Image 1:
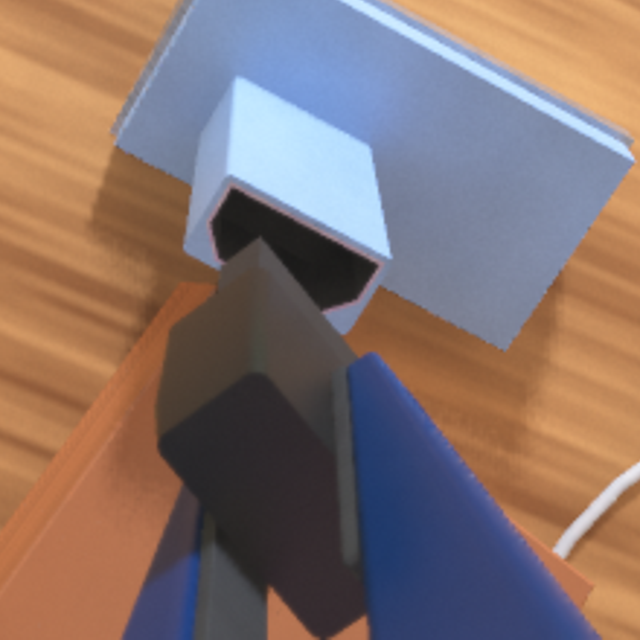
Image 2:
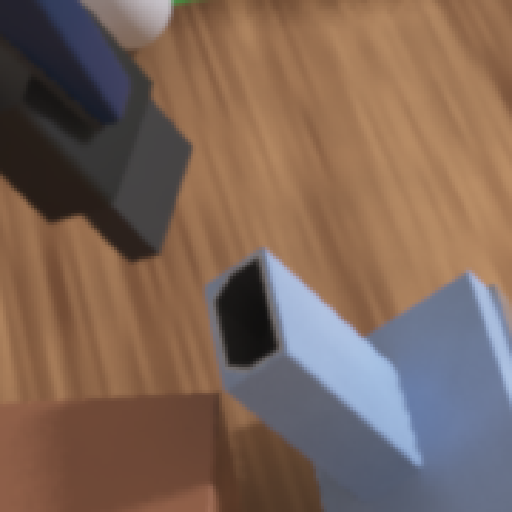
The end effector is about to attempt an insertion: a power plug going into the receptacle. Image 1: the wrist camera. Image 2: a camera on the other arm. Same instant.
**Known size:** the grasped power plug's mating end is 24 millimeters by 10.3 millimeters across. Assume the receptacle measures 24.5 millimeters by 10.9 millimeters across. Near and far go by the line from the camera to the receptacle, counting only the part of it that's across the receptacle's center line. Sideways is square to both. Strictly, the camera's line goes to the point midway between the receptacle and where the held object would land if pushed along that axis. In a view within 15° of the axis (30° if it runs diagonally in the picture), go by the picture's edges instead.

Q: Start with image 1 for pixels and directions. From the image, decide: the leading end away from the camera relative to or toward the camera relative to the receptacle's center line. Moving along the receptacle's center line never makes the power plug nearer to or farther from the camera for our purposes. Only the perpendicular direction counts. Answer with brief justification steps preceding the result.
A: Image 1: leading end at [287, 334], receptacle at [287, 255]
Image 2: leading end at [153, 207], receptacle at [244, 317]
Let g be the gap along the axis, d the offset away from image 1's camera, and s the offset to the right in image 1
s ≈ -0.2 mm
In image 1 it looks 9.4 mm out along the axis: 0.45 g + 0.89 d = 9.4
In image 2 it looks 23.2 mm out along the axis: 0.8 g - 0.06 d - 0.6 s = 23.2
Solving: g = 28.6 mm, d = -3.9 mm
Answer: toward
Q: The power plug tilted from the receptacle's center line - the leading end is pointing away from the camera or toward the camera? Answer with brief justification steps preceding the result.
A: If it were straight, the power plug would be seen about 30° from end-on
It's seen about 25° from end-on
Its back end leans 30 - 25 = 5° toward the camera, so its leading end points away from the camera
Answer: away
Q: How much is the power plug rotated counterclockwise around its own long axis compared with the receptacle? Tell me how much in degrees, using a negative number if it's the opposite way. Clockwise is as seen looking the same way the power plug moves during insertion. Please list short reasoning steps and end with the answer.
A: Across its leading end, its midline runs from [254, 357] to [320, 309]
Matched to the receptacle, that would run from [266, 368] to [308, 299]
So it's rolled about 22° clockwise
Answer: -22
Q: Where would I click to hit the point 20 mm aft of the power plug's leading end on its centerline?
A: [288, 416]
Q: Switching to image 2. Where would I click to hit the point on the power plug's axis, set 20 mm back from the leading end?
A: [79, 127]
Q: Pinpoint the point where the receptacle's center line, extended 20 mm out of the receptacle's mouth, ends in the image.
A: [172, 255]
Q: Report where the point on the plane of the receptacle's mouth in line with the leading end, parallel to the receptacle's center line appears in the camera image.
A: [257, 299]
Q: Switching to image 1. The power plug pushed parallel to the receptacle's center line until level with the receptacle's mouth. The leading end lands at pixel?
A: [285, 230]
